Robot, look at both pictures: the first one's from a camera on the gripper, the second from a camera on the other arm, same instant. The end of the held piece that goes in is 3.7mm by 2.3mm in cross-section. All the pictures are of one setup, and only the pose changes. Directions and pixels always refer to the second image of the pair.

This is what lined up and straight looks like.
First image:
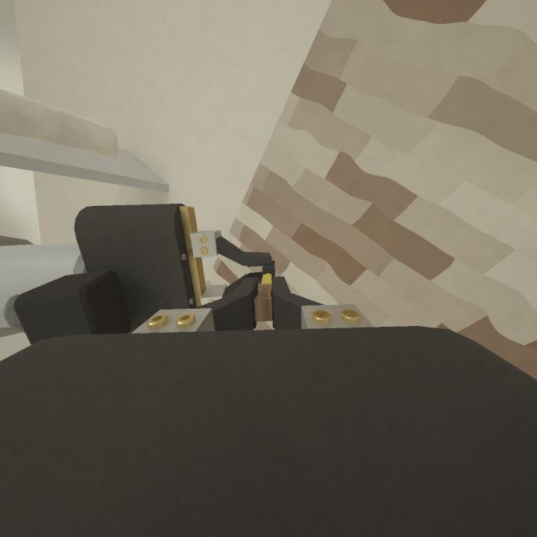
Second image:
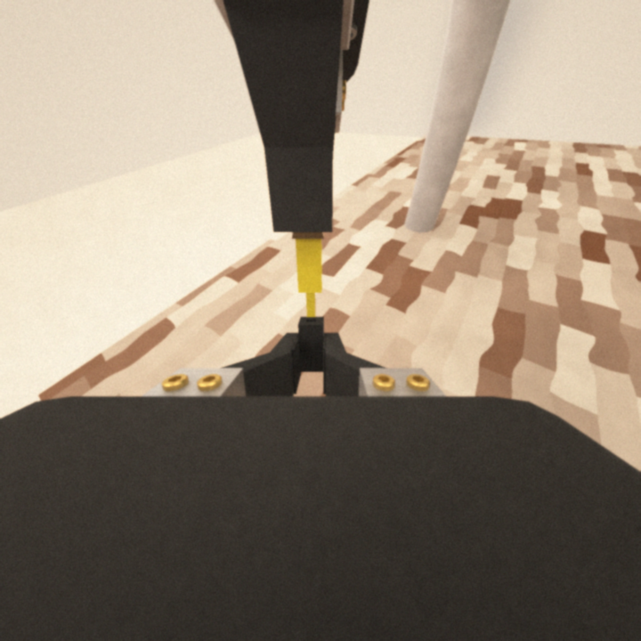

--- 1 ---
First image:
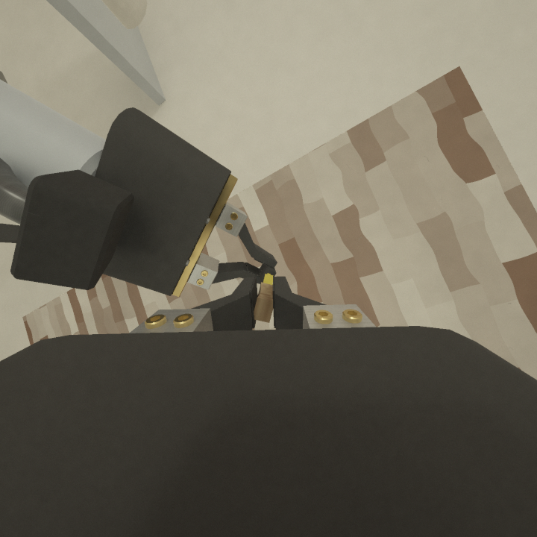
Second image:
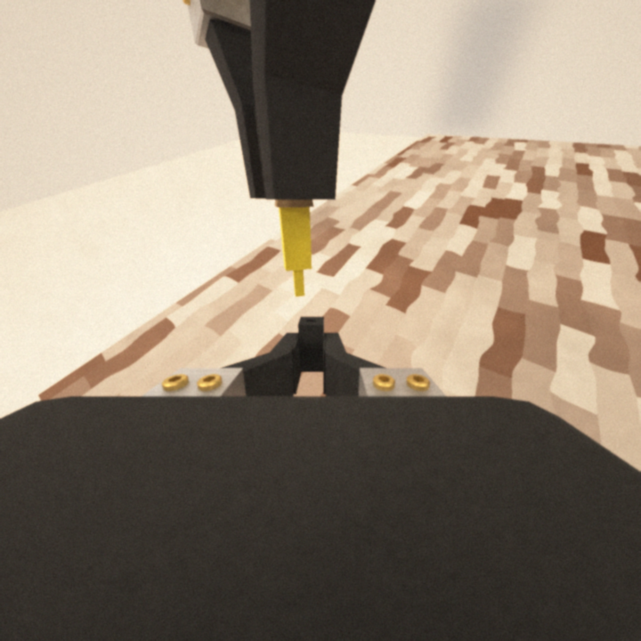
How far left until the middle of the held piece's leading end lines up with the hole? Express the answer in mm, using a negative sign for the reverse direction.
-4.4
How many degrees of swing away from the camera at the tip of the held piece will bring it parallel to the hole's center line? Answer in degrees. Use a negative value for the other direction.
-8
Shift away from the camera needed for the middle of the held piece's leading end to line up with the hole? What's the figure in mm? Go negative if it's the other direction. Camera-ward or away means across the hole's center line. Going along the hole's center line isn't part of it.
3.0
